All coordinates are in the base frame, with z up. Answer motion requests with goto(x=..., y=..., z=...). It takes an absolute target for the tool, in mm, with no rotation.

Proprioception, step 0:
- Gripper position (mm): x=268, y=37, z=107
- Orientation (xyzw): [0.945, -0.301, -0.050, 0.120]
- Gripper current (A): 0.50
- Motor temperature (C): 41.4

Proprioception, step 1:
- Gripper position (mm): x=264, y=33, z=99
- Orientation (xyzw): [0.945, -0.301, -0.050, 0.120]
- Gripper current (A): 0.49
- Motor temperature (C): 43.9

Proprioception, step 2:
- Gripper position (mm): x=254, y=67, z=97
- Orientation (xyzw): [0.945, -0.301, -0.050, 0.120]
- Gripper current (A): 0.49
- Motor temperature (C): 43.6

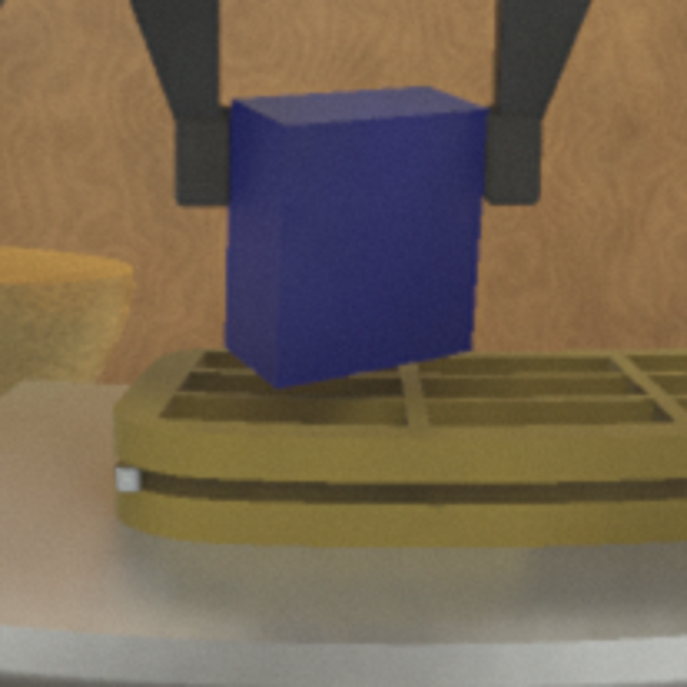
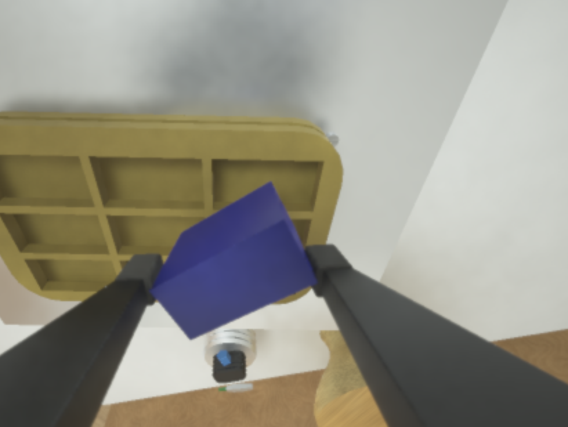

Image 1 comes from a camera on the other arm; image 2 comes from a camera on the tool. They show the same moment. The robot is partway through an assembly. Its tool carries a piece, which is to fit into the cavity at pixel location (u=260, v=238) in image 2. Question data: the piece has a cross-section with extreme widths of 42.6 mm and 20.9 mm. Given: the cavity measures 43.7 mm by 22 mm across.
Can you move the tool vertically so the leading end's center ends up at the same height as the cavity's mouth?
goto(x=254, y=67, z=88)
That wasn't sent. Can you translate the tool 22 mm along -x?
goto(x=232, y=67, z=97)
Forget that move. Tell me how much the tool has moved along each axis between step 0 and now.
x=-14, y=30, z=-10
